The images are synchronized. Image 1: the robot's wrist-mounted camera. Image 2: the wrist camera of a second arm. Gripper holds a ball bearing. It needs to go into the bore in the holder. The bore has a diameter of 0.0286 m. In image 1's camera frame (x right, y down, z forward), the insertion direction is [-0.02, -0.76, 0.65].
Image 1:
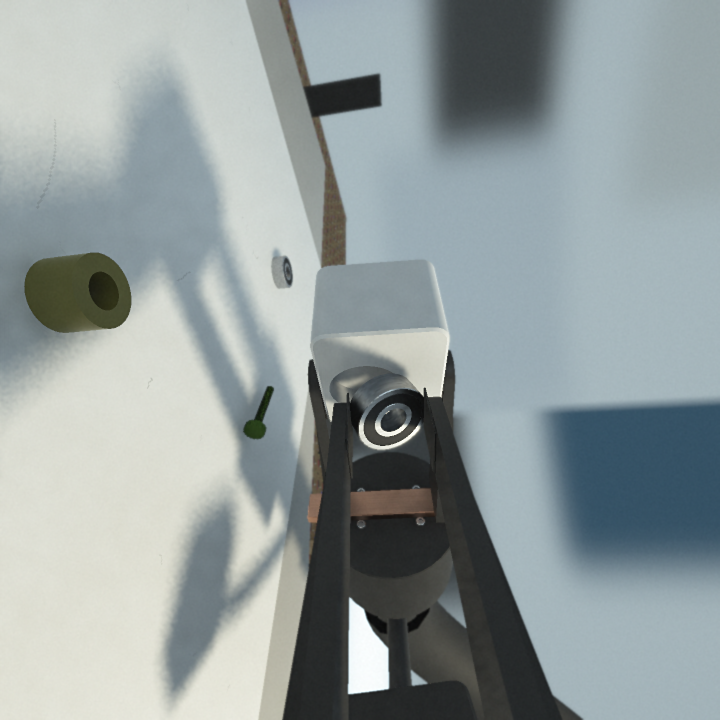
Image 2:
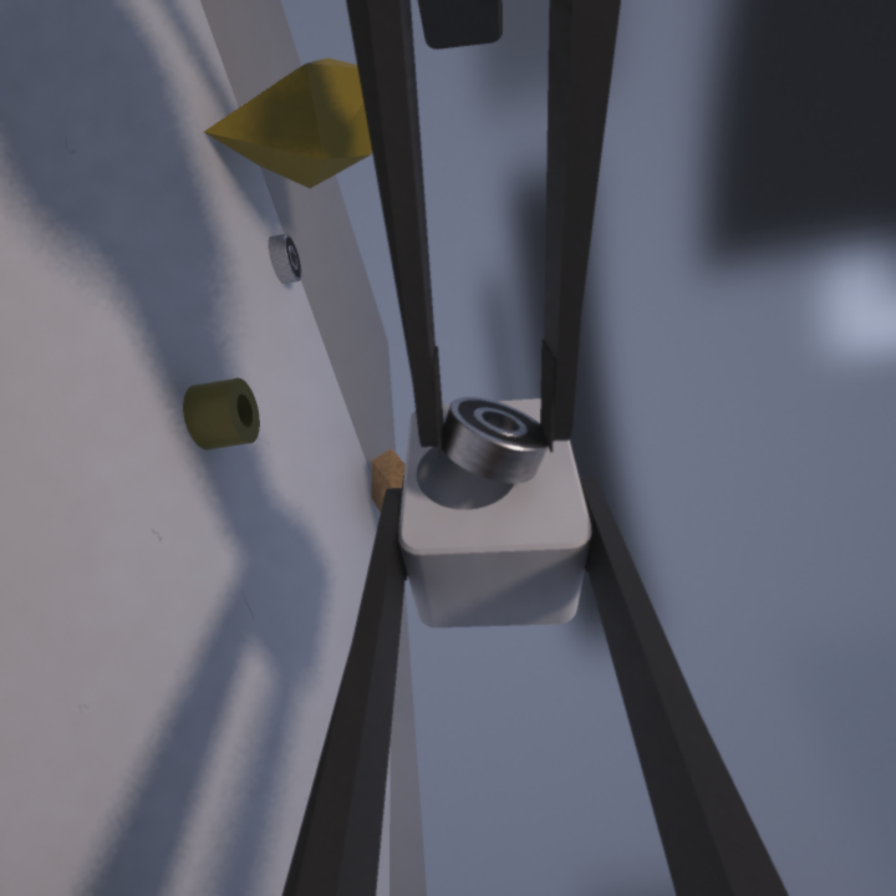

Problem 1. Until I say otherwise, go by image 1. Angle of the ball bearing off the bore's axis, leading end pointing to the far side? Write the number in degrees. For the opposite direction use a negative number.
17

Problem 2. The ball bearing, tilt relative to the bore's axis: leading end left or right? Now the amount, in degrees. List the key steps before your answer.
Leading end at (382, 404)
10 mm back along its center line: (393, 420)
If it were straight, that would be at (383, 427)
The difference has a component of 10.0 px right
At about 2.75 px/mm, that's 10.0 / 2.75 = 3.6 mm
Its back end leans asin(3.6 / 10) = 21° that way, so its leading end points left
Final answer: Left, 21 degrees

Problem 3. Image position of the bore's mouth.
(365, 389)

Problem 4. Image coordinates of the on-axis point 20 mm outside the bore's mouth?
(367, 434)

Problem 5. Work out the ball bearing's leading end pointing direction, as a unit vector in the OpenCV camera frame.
[-0.36, -0.49, 0.80]

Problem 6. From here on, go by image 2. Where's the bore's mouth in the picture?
(466, 470)

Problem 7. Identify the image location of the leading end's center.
(488, 453)

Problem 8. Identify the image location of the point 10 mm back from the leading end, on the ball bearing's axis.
(500, 421)

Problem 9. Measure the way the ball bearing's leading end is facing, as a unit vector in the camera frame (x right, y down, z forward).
[-0.30, 0.85, 0.44]

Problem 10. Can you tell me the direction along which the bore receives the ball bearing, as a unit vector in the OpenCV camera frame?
[0.08, 0.72, 0.69]

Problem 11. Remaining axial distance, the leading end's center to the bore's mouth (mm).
7.0 mm

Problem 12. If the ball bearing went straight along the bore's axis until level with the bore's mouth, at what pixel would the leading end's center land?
(488, 471)

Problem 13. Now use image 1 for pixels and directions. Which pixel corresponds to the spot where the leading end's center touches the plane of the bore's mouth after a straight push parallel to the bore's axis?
(381, 389)
